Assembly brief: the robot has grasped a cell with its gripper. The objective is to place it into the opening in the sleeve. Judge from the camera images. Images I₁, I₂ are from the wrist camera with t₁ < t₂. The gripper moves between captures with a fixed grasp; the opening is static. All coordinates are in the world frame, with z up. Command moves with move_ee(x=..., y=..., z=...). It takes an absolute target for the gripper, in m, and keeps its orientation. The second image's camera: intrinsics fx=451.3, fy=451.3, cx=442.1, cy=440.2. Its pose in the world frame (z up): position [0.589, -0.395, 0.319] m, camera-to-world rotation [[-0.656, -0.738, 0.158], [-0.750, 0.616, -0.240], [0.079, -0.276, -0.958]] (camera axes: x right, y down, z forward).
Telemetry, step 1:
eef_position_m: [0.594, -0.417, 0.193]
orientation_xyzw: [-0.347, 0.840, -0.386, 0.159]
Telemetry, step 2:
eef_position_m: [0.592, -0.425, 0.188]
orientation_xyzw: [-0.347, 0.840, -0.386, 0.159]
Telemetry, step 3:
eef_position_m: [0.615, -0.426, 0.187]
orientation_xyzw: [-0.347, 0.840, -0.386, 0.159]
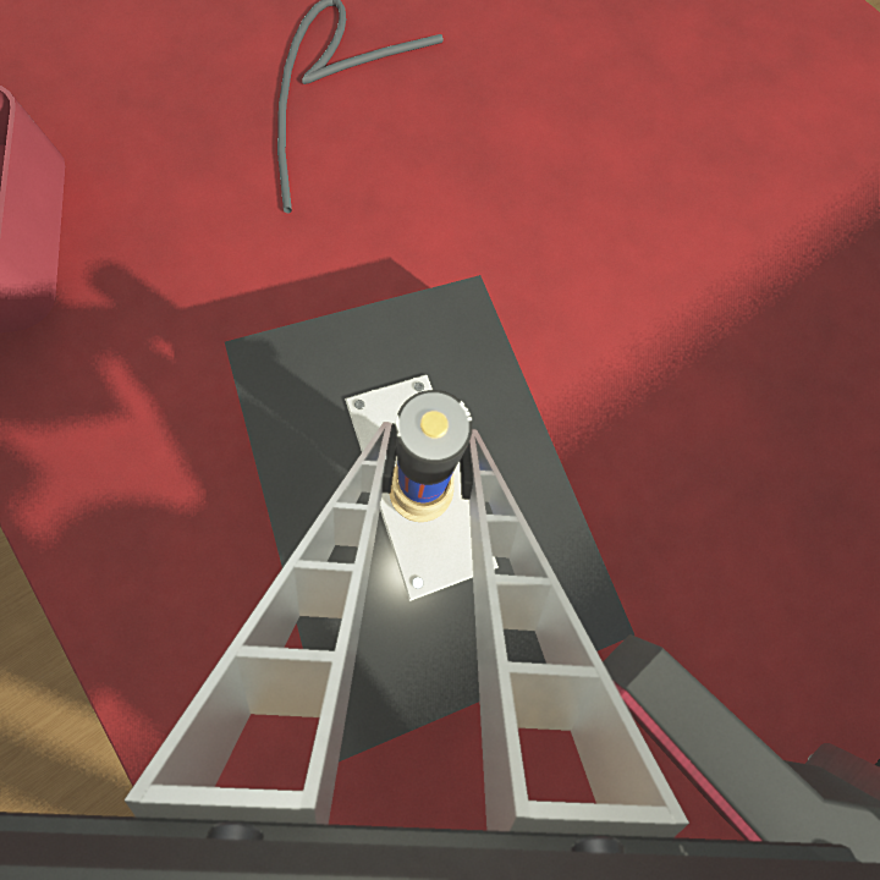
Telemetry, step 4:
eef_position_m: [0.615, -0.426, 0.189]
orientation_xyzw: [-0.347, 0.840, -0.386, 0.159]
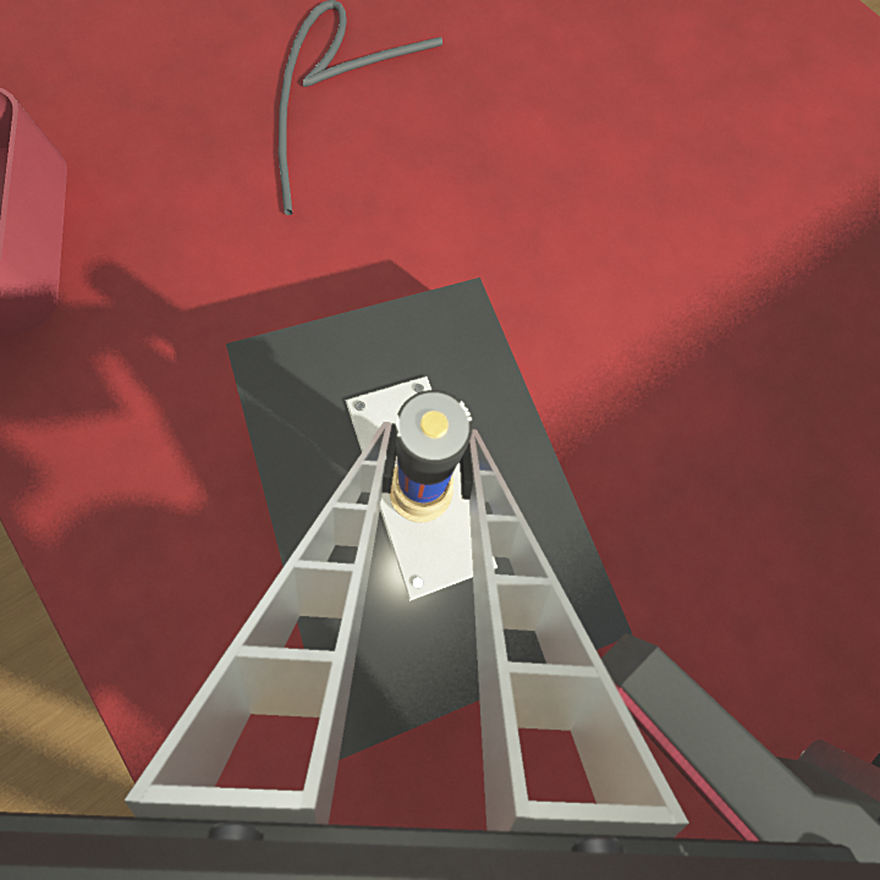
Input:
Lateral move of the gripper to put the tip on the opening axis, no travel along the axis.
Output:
move_ee(x=0.615, y=-0.426, z=0.189)
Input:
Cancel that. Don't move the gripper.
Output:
move_ee(x=0.615, y=-0.426, z=0.189)
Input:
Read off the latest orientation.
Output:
[-0.347, 0.840, -0.386, 0.159]
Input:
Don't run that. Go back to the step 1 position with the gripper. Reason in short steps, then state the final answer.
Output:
Now at [0.615, -0.426, 0.189]
Move by [-0.021, 0.009, 0.004]
x: 0.615 - 0.021 = 0.594
y: -0.426 + 0.009 = -0.417
z: 0.189 + 0.004 = 0.193
So: move_ee(x=0.594, y=-0.417, z=0.193)
